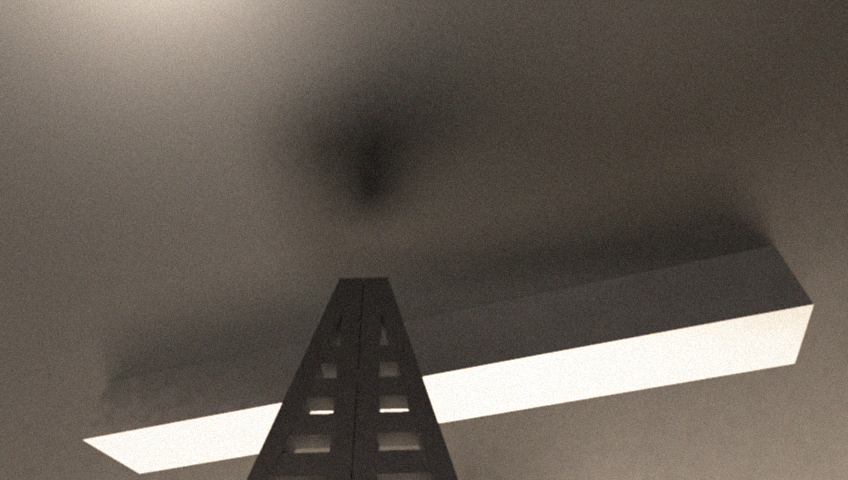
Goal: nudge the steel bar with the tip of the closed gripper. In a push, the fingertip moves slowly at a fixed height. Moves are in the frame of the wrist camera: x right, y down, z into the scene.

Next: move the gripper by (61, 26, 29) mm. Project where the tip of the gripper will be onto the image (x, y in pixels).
(618, 378)

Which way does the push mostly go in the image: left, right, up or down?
right

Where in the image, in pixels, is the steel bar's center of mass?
(416, 374)

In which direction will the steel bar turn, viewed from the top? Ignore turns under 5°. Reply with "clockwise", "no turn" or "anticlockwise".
clockwise
